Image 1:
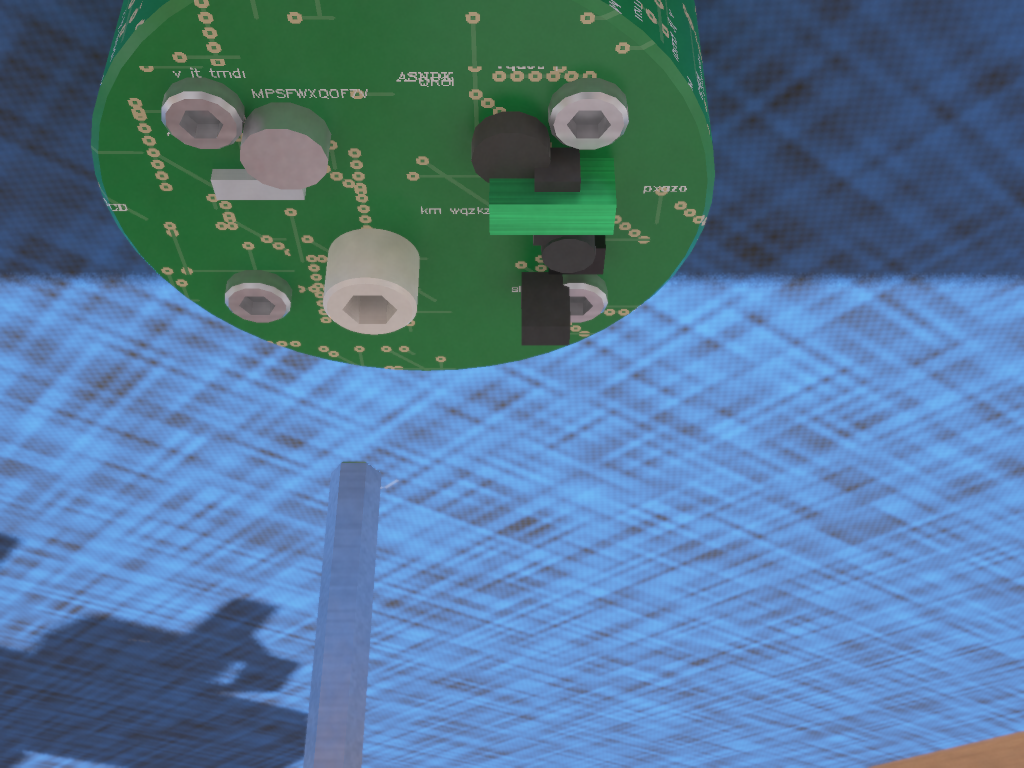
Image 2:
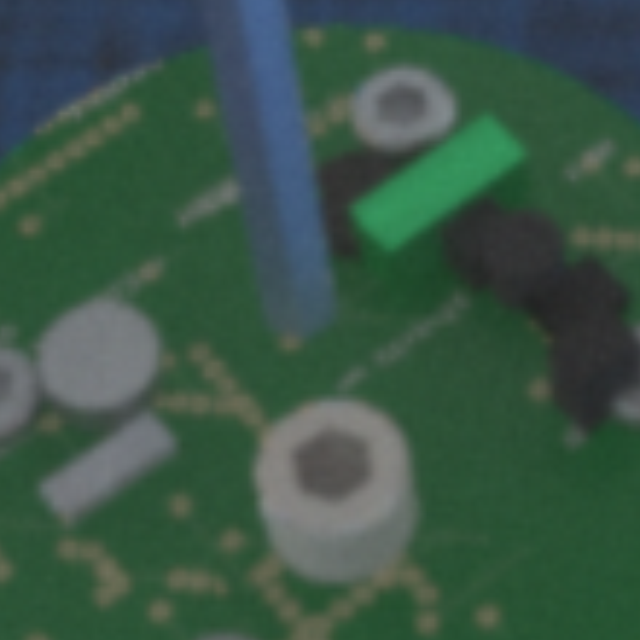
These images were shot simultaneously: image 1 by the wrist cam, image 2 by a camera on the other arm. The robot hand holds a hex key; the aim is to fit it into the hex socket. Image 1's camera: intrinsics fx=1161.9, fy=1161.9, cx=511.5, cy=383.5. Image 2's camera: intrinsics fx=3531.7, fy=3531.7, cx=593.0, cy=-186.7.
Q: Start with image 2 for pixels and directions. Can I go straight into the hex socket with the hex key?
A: Yes. It's lined up and straight, so slide it straight in.
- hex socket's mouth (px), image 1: x=369, y=309
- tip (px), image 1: x=356, y=470
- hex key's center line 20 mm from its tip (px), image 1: x=337, y=704
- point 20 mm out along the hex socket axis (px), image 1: x=353, y=502
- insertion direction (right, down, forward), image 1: [0.00, -0.84, 0.54]
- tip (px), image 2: x=300, y=308
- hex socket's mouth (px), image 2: x=332, y=464
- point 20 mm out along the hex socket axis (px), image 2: x=297, y=285
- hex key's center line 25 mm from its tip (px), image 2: x=250, y=44
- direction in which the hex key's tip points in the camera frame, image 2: [0.03, 0.62, 0.78]
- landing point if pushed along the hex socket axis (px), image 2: x=329, y=460
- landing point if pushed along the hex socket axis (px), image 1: x=370, y=307
